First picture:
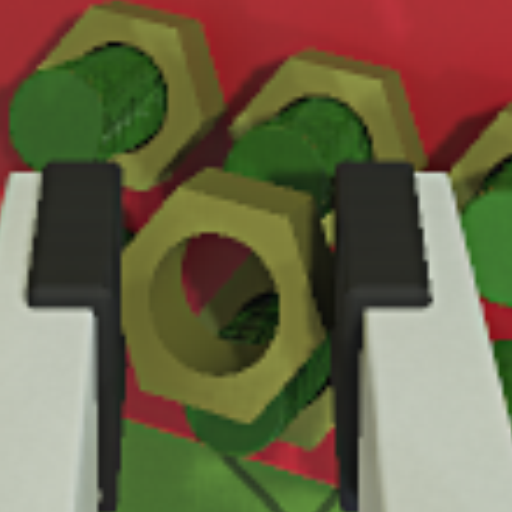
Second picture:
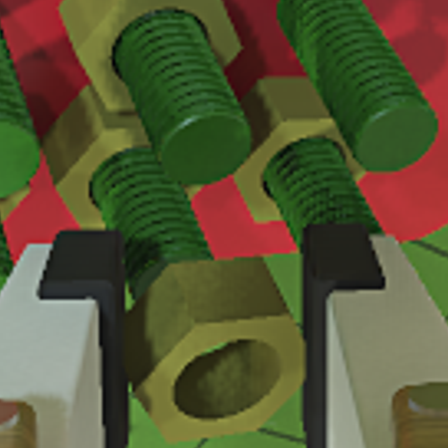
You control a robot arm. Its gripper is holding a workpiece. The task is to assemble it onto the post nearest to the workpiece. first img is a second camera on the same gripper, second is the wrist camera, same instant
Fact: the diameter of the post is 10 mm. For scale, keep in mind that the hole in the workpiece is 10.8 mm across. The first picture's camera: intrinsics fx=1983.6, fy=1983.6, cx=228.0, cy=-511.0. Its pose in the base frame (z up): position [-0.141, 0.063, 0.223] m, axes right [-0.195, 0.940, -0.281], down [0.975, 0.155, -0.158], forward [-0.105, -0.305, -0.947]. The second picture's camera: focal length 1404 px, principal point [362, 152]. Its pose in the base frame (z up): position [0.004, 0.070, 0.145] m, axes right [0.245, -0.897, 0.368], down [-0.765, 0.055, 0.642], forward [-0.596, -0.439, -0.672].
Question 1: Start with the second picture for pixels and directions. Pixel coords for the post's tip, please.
[175, 285]
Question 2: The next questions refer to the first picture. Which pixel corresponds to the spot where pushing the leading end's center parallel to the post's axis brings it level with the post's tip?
[274, 252]
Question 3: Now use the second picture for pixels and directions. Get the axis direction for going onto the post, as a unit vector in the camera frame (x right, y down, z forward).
[-0.37, -0.64, 0.67]
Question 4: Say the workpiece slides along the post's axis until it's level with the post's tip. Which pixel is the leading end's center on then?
[173, 247]
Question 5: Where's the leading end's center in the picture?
[201, 317]
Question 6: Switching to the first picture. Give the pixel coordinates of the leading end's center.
[243, 277]
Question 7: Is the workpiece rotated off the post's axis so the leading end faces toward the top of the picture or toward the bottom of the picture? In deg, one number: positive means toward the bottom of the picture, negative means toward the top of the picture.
-2
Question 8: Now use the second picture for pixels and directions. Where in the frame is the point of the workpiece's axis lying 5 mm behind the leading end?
[216, 353]
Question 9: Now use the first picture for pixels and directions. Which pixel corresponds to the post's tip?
[273, 182]
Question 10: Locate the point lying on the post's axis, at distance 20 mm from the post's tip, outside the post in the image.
[208, 226]
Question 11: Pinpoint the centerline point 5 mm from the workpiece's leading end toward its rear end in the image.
[226, 292]
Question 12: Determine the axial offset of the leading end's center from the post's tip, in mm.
10 mm
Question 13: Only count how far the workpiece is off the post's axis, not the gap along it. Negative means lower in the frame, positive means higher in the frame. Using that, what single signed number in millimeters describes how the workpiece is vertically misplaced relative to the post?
-6 mm
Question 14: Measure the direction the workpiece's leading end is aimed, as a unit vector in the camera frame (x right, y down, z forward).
[0.28, 0.13, 0.95]
